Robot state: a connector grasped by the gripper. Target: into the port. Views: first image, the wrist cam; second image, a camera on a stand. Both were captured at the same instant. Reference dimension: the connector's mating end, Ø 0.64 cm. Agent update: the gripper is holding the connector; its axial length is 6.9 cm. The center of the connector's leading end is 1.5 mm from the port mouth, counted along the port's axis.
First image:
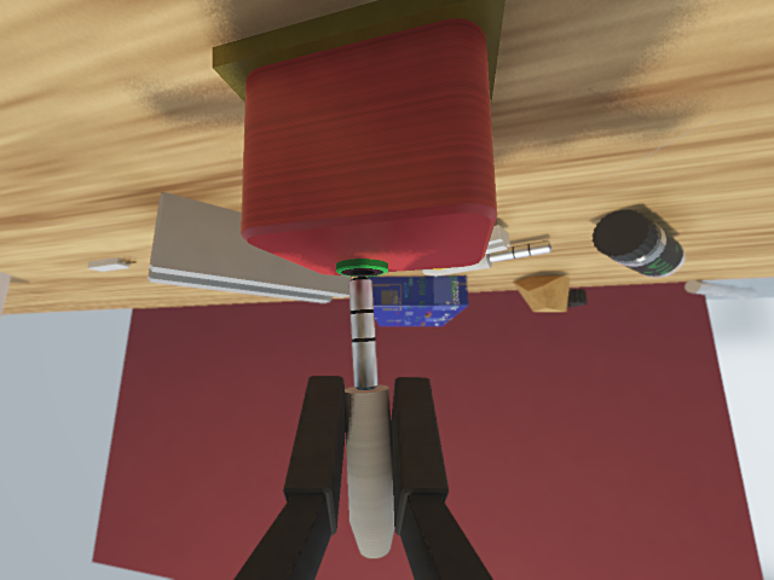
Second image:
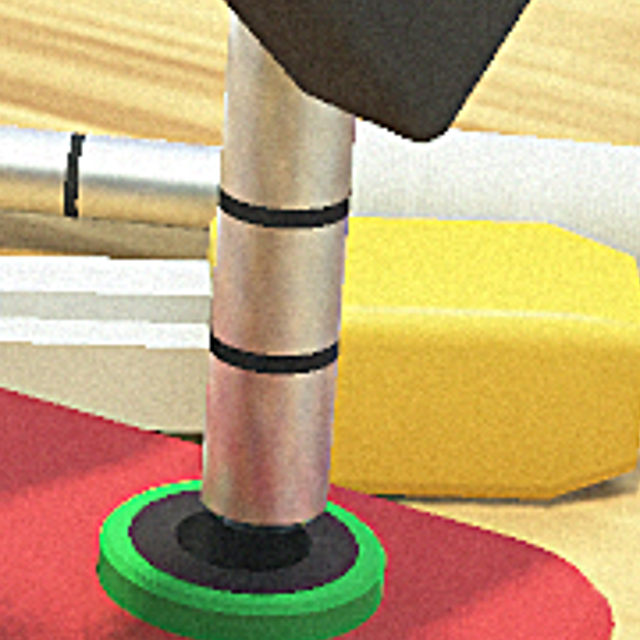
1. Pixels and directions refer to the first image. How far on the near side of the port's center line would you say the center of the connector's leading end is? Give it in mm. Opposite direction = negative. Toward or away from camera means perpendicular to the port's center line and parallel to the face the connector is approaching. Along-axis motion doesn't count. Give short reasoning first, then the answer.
The first image: tip at [360, 278], port at [362, 272]
The second image: tip at [262, 515], port at [243, 540]
Let g be the gap along the axis, d the offset away from the first image's camera, and s the offset to the right in the first image
s ≈ -0.6 mm
In the first image it looks 1.6 mm out along the axis: 0.98 g + 0.19 d = 1.6
In the second image it looks 0.8 mm across the axis (right is positive): 0.65 d - 0.76 s = 0.8
Solving: g = 1.5 mm, d = 0.5 mm
Answer: -0.5

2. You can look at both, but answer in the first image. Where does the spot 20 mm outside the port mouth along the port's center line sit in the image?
[363, 345]

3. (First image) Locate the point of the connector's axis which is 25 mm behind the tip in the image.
[365, 369]

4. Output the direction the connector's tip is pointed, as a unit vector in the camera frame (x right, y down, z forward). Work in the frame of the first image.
[-0.06, -0.99, 0.12]

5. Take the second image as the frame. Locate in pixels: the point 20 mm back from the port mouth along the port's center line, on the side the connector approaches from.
[282, 169]

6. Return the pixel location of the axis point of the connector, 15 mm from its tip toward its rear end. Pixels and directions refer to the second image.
[281, 234]

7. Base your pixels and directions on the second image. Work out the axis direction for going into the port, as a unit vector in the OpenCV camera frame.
[-0.07, 0.87, 0.49]

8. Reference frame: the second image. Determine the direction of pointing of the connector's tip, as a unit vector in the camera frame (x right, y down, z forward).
[-0.04, 0.89, 0.46]

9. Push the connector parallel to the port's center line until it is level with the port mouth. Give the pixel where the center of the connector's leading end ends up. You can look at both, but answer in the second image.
[259, 541]

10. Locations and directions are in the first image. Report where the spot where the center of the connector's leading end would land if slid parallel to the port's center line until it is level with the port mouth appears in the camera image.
[360, 272]
